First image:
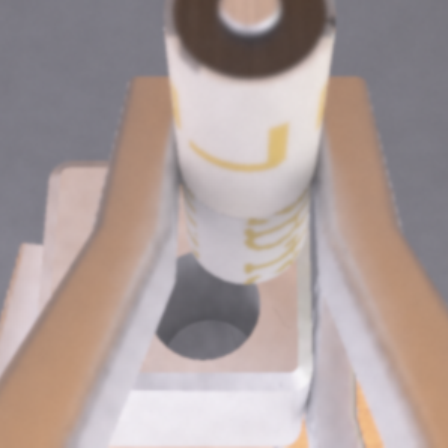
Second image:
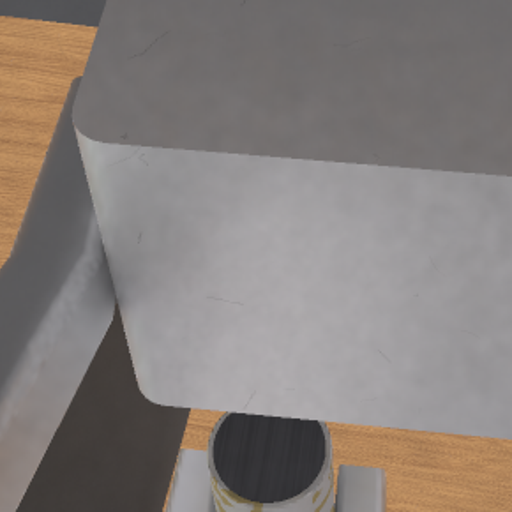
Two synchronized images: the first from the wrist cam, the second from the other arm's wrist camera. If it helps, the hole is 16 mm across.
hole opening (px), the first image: (204, 304)
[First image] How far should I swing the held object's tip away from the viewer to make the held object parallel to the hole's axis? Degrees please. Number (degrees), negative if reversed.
0
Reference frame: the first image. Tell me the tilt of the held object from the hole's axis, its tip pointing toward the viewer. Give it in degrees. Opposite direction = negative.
0
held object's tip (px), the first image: (246, 227)
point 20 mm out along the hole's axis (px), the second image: (318, 418)
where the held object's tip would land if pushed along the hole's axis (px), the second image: (253, 310)
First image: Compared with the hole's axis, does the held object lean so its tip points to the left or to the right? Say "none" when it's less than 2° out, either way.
none
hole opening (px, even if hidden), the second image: (312, 319)
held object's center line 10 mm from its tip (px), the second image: (273, 487)
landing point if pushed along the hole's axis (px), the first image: (245, 301)
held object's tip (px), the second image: (269, 448)
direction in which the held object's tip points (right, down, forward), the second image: [-0.01, -0.67, -0.74]
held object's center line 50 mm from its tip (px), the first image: (249, 11)
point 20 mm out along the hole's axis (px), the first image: (199, 256)
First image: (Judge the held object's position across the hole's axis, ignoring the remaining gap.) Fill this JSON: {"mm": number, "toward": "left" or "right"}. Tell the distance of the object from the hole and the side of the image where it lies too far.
{"mm": 5.9, "toward": "right"}
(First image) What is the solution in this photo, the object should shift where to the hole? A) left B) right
A
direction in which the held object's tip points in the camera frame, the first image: [-0.01, 0.48, 0.88]
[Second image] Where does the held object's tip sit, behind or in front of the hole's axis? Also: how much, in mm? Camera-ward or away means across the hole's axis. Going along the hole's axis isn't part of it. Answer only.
behind, 1.7 mm
